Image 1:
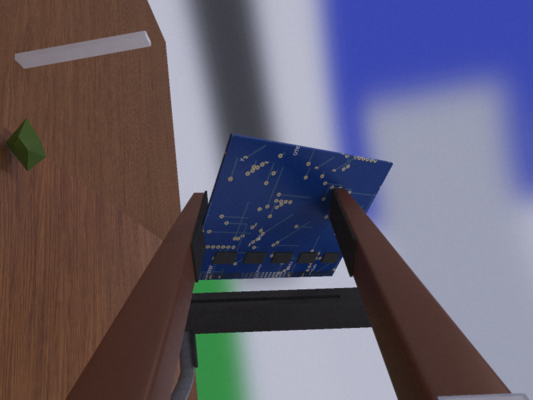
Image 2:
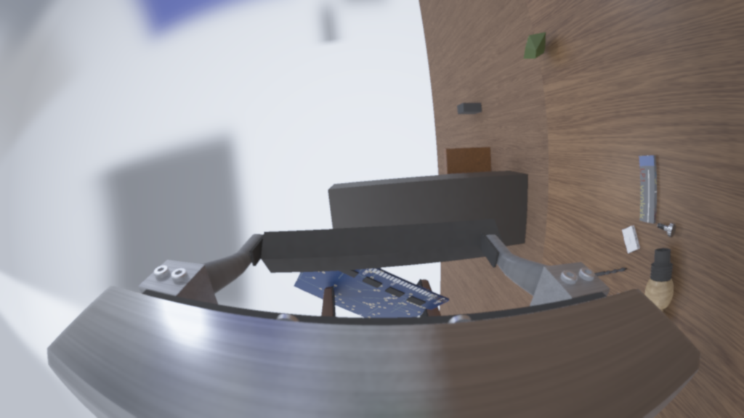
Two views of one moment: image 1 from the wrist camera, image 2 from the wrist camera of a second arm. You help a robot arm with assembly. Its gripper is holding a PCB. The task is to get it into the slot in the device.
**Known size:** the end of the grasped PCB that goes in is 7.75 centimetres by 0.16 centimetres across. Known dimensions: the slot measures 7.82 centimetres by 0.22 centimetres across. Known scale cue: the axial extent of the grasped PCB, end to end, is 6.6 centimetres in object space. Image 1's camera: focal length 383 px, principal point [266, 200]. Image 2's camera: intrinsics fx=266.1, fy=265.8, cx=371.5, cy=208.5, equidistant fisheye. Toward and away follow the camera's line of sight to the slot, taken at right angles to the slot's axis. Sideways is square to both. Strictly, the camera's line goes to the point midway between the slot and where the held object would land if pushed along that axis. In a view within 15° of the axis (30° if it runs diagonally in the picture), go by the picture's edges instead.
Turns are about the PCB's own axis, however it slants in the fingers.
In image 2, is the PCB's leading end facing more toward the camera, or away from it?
Toward
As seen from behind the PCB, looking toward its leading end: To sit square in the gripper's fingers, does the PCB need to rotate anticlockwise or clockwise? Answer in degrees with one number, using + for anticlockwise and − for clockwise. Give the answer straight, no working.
-22
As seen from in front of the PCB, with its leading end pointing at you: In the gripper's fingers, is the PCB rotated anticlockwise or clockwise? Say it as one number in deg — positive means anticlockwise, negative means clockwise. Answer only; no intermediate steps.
-22
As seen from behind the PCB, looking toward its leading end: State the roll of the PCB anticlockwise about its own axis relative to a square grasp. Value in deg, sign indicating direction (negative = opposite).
22
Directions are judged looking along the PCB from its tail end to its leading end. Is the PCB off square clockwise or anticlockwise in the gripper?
Anticlockwise
